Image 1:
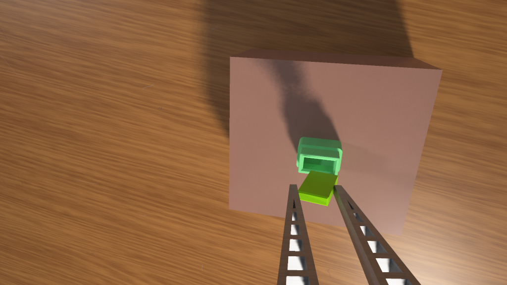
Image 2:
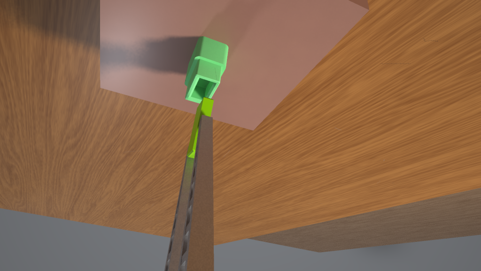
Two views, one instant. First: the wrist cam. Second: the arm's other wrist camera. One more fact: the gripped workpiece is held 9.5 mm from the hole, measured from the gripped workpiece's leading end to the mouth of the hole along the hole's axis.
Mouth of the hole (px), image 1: (318, 165)
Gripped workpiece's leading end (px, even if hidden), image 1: (324, 176)
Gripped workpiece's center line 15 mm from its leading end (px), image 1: (318, 187)
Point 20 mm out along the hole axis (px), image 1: (317, 179)
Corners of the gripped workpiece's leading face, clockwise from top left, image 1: (312, 171), (336, 175), (336, 181), (311, 176)
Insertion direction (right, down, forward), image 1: [0.21, -0.35, 0.91]
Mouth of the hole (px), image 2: (201, 91)
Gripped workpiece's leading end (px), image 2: (205, 103)
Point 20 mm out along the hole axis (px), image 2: (196, 121)
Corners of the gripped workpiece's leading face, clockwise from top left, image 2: (205, 96), (212, 99), (205, 108), (198, 106)
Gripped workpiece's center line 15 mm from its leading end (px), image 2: (199, 129)
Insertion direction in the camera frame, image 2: [0.08, -0.87, 0.48]
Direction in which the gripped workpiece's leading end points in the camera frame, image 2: [0.16, -0.94, 0.31]
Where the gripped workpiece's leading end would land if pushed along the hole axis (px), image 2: (207, 88)
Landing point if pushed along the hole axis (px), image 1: (324, 169)
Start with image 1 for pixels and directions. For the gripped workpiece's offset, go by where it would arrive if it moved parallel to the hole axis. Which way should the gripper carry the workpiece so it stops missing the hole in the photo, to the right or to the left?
It should carry it to the left.
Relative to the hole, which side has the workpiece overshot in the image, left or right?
Right
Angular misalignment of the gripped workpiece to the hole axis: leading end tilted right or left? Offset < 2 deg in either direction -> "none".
Right
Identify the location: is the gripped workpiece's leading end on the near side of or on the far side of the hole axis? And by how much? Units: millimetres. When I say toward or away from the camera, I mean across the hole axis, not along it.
3 mm to the far side
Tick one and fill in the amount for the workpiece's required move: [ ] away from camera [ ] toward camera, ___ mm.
Toward camera, 3 mm
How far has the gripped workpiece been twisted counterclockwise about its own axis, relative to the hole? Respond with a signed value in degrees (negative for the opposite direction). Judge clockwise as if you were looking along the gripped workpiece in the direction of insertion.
1.5
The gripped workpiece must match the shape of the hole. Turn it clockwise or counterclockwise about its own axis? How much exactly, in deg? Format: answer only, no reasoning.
1.5 deg clockwise
